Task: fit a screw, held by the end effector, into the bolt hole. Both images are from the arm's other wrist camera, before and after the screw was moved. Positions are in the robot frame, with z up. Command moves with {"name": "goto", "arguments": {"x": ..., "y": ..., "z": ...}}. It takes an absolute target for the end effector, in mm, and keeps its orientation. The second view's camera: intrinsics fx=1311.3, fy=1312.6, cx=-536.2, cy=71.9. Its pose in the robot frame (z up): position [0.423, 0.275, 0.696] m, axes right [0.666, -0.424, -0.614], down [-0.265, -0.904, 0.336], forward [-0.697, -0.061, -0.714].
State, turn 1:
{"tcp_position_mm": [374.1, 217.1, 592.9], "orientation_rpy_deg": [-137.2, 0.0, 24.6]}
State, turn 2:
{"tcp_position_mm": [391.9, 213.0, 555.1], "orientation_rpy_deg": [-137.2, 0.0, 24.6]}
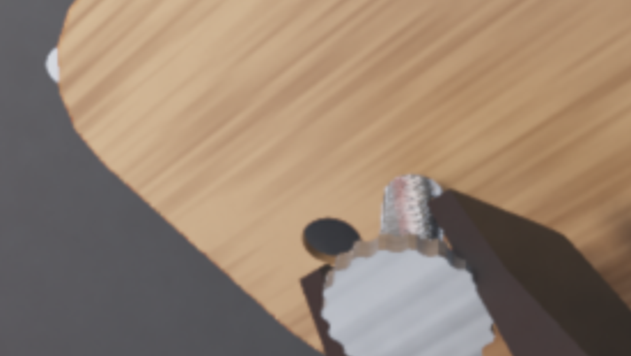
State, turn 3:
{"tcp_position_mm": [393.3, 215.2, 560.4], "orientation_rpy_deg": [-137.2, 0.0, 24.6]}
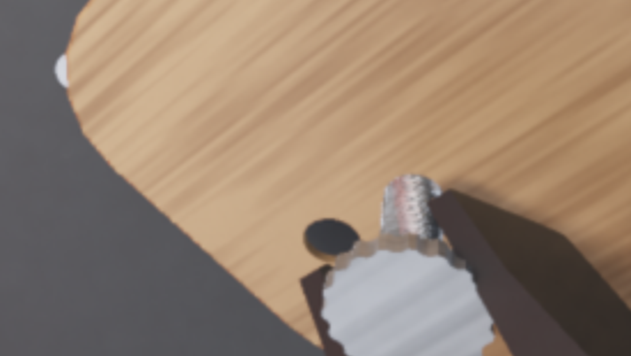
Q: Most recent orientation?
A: [-137.2, 0.0, 24.6]
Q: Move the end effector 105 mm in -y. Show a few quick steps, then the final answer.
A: Now at [393.3, 215.2, 560.4]
Move by [0.0, -105.0, 0.0]
x: 393.3 + 0.0 = 393.3
y: 215.2 - 105.0 = 110.2
z: 560.4 + 0.0 = 560.4
=> {"name": "goto", "arguments": {"x": 393.3, "y": 110.2, "z": 560.4}}
